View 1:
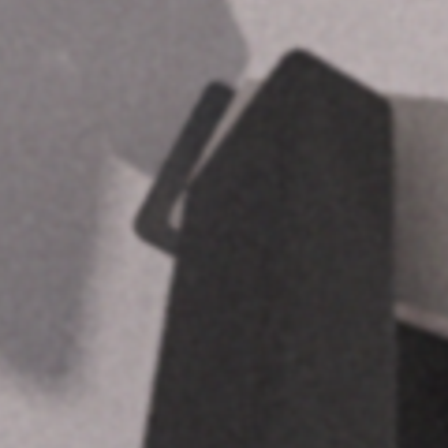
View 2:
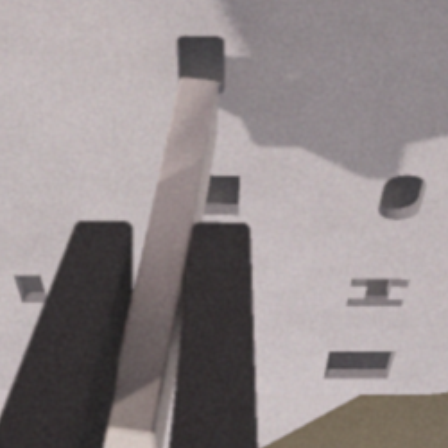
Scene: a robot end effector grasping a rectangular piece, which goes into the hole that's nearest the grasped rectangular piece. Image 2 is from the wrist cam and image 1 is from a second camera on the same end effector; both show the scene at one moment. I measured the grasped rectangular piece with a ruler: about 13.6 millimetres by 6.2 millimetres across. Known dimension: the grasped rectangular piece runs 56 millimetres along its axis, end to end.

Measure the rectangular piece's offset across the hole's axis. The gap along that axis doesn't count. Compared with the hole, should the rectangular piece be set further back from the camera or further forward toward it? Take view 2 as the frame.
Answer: Further forward
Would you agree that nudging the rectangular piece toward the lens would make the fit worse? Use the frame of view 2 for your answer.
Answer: No
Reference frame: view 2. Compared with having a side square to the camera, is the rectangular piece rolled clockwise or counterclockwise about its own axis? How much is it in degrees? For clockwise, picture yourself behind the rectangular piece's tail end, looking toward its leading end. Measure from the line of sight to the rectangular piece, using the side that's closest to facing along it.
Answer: Counterclockwise, 8°
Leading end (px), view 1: [237, 165]
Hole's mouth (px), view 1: [210, 174]
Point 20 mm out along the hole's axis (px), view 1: [271, 177]
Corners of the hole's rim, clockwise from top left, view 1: [213, 72], [293, 118], [207, 277], [125, 232]
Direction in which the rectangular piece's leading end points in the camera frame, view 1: [-0.40, -0.04, 0.92]
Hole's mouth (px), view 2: [201, 66]
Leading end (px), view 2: [199, 104]
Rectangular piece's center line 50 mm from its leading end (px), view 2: [140, 407]
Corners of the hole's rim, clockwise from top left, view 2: [175, 35], [225, 36], [224, 94], [178, 94]
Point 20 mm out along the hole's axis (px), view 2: [196, 164]
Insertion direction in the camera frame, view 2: [0.00, -0.72, 0.70]
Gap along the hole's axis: 8 mm
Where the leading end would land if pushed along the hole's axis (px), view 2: [201, 69]
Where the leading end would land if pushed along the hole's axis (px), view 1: [215, 164]
